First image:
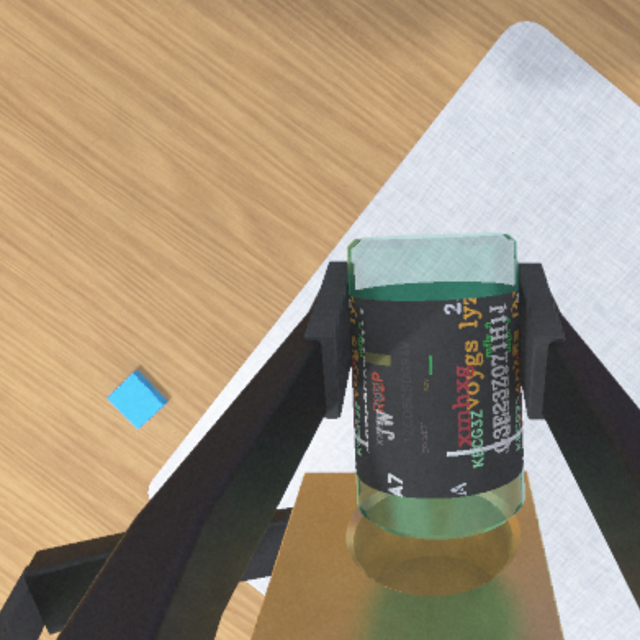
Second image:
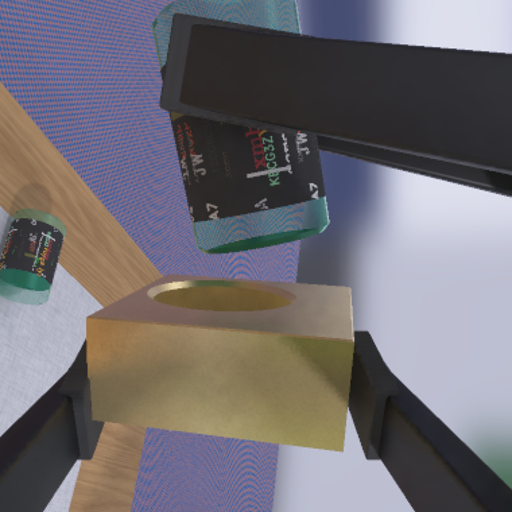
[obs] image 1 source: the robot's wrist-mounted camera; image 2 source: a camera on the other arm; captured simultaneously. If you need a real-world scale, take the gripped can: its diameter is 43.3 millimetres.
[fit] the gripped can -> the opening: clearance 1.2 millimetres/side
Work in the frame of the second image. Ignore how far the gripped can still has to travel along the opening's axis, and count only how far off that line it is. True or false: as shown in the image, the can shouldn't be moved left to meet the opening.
False
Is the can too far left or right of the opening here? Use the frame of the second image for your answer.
right
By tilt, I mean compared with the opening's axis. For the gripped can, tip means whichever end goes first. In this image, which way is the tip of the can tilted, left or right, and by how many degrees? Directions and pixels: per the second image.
Right, 13.2 degrees
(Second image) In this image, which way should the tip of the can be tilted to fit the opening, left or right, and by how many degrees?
Left, 13.2 degrees
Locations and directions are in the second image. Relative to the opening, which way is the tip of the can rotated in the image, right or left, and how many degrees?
Right, 13.2 degrees
